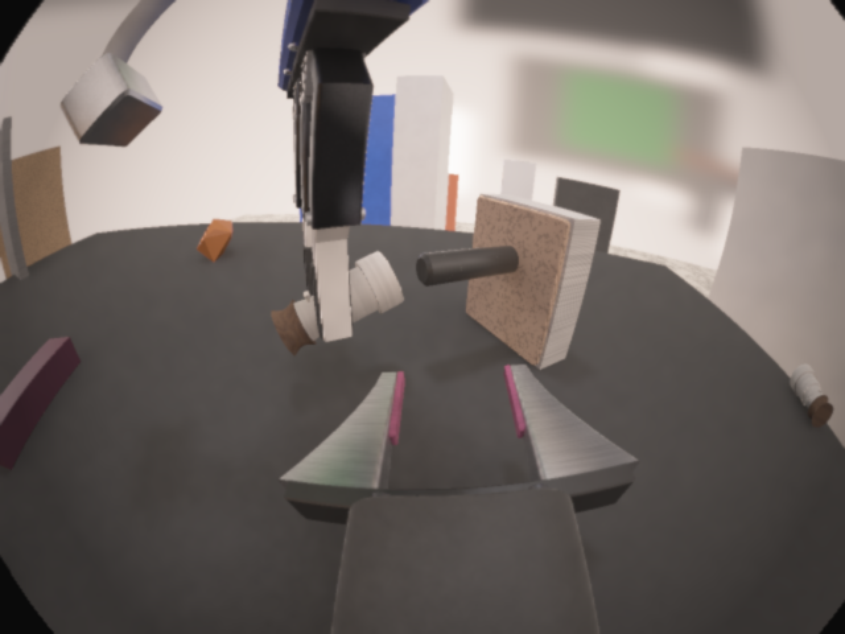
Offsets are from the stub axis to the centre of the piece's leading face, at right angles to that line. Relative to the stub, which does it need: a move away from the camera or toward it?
toward
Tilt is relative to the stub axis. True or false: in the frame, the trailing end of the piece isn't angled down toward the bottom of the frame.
False
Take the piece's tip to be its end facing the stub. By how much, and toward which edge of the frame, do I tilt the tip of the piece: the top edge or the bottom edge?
18° toward the bottom edge
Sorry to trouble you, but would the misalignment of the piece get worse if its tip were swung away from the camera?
No
